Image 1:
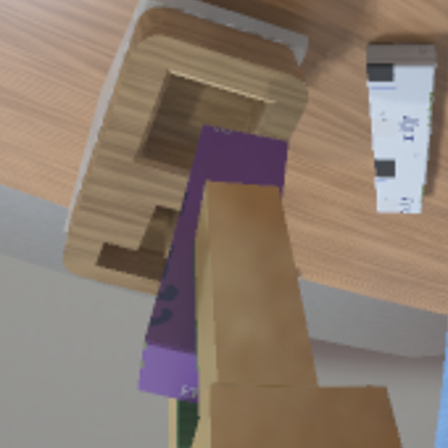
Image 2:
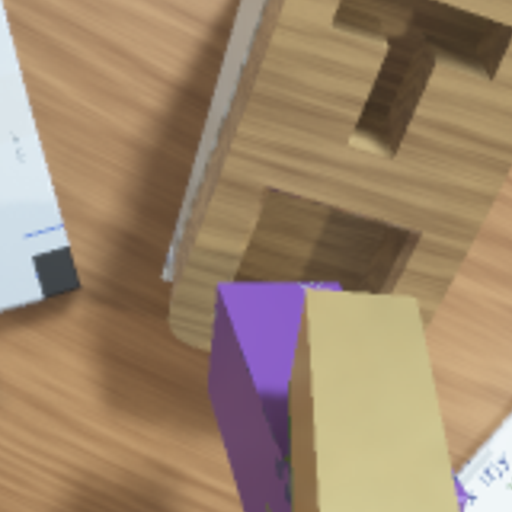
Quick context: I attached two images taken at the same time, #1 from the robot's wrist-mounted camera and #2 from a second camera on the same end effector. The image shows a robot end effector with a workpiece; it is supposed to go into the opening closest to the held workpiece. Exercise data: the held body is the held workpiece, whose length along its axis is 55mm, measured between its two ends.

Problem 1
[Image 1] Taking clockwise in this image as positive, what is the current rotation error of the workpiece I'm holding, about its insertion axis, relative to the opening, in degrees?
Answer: -12°
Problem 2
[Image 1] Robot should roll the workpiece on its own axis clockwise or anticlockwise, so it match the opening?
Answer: clockwise
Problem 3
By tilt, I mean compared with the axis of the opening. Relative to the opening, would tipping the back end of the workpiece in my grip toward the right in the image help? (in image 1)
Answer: Yes
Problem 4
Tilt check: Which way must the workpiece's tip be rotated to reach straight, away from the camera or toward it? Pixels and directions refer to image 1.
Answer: The tip must be rotated 8° away from the camera.
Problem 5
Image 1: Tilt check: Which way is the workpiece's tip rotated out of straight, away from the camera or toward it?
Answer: The tip is rotated 8° toward the camera.
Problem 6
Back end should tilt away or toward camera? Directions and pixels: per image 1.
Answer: toward
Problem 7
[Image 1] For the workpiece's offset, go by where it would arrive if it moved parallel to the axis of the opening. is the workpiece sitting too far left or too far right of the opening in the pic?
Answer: too far right
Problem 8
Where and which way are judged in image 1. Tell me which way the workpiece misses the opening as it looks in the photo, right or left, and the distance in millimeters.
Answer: Right, 7 millimeters
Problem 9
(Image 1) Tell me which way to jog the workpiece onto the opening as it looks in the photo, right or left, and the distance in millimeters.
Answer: Left, 7 millimeters
